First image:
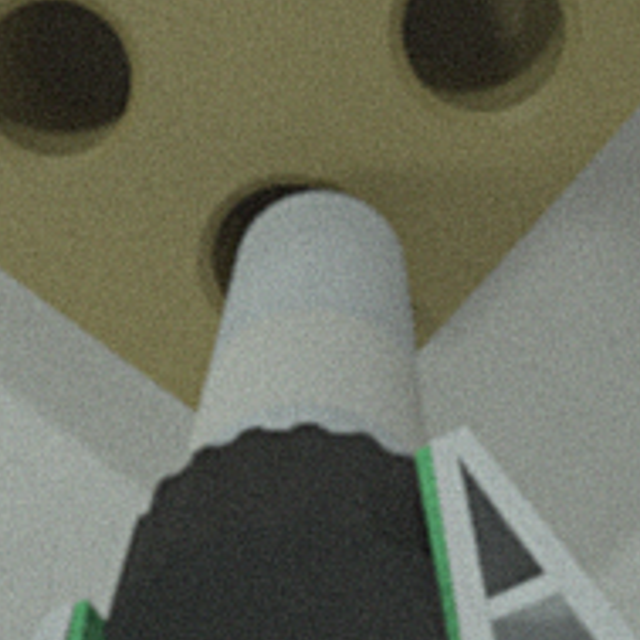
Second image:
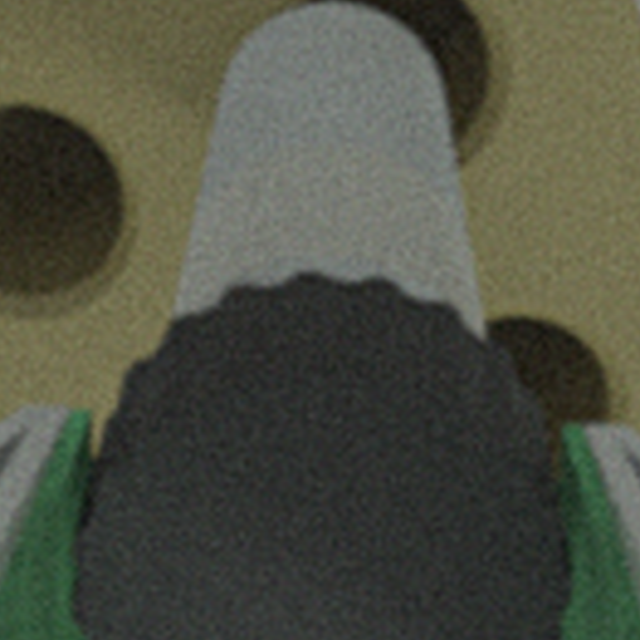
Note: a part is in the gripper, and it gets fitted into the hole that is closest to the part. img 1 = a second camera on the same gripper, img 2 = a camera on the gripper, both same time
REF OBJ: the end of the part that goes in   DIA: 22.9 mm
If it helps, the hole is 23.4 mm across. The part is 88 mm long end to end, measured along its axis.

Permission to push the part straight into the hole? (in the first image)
Not yet. Move the part 4.5 mm left and 3.4 mm farther from the camera. Then guide it straight in.
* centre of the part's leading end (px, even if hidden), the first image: (320, 270)
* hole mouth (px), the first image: (289, 263)
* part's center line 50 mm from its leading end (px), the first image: (310, 440)
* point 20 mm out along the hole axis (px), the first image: (284, 314)
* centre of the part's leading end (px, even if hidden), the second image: (332, 109)
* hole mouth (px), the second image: (384, 74)
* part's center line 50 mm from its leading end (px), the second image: (327, 315)
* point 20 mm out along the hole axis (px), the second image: (388, 134)
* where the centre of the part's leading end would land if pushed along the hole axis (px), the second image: (333, 77)
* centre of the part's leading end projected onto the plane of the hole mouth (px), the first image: (322, 244)
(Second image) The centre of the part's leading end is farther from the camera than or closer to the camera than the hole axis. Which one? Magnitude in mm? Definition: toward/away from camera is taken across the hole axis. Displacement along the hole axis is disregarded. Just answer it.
farther, 0.2 mm
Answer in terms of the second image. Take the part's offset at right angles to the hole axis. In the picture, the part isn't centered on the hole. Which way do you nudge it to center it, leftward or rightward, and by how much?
Rightward, 5.6 mm
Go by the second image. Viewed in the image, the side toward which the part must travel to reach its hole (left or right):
Right
